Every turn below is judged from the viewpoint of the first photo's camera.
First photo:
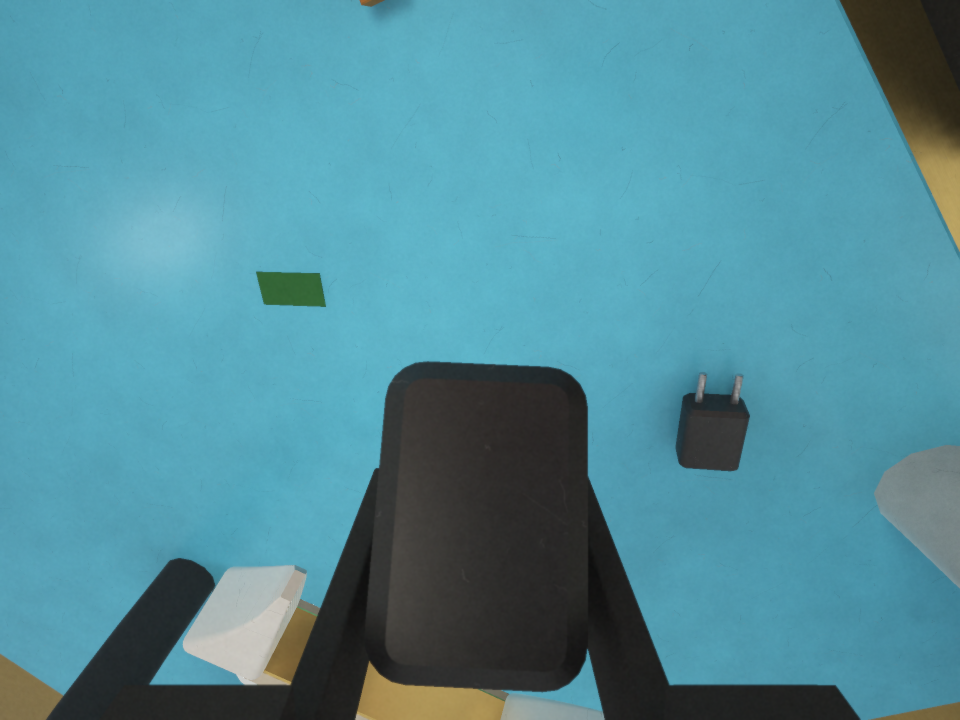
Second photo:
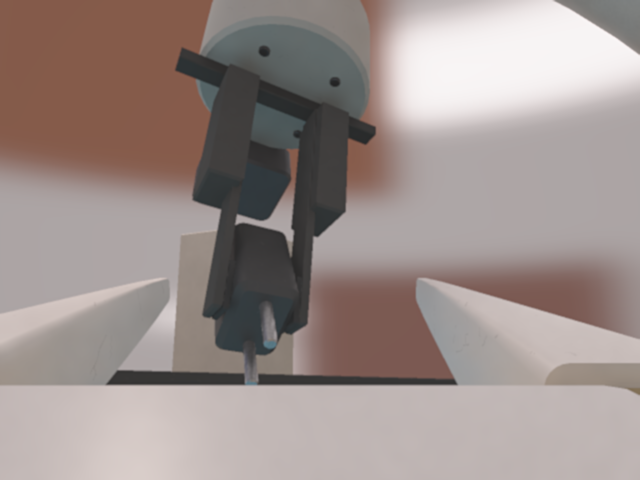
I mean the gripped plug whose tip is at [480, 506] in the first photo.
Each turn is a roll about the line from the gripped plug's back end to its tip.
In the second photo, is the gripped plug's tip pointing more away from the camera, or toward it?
Toward
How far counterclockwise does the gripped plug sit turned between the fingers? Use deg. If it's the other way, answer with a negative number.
-3
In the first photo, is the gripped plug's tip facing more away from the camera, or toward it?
Away
